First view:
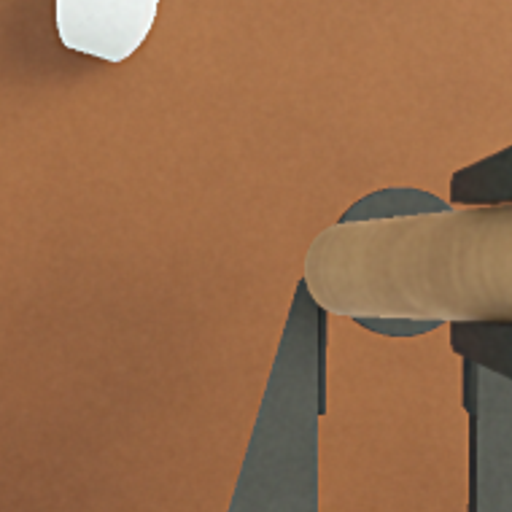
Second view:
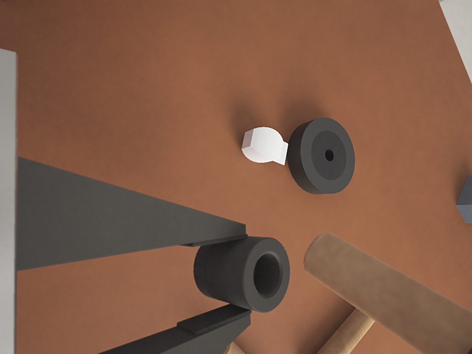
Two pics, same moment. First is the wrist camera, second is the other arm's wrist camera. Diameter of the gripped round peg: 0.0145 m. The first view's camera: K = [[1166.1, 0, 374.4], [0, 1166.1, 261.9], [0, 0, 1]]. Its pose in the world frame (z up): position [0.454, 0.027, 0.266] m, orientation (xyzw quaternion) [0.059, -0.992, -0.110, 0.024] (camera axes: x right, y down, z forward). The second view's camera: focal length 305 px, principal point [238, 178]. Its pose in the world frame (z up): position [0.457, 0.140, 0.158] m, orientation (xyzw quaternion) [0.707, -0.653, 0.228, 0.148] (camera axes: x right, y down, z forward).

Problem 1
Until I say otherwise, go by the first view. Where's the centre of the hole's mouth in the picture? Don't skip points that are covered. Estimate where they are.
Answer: [401, 261]
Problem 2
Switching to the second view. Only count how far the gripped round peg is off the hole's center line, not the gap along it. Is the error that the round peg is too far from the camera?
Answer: No
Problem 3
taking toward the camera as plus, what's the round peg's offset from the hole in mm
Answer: +3.9 mm
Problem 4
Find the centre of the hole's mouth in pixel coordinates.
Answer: [268, 274]
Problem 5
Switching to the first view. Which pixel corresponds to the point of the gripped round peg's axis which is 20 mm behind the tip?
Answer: [407, 267]
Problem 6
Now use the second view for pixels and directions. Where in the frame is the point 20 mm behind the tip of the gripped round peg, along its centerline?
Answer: [377, 289]
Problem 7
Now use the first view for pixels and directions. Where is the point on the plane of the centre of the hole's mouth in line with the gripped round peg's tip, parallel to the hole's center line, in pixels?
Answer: [342, 269]
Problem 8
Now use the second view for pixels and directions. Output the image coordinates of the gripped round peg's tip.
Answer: [315, 250]
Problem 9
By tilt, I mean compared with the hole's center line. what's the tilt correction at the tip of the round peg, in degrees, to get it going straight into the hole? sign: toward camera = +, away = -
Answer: -8°
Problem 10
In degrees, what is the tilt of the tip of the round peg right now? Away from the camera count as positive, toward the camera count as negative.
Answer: -8°
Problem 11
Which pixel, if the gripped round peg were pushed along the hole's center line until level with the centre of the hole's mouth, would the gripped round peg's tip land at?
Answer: [264, 246]
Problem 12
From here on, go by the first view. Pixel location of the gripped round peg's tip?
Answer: [343, 269]
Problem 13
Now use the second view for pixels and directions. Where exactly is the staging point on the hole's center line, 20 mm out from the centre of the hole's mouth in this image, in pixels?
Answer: [317, 282]
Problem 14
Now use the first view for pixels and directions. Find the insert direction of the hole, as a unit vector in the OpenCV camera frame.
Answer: [-0.03, 0.01, 1.00]
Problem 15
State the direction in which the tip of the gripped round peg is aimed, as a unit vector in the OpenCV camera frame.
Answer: [-0.48, 0.02, 0.88]
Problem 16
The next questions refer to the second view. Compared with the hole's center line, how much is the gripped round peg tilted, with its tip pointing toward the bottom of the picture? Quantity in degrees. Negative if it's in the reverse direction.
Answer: -25
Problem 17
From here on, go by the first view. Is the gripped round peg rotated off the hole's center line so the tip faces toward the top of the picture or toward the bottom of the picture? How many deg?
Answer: 1° down
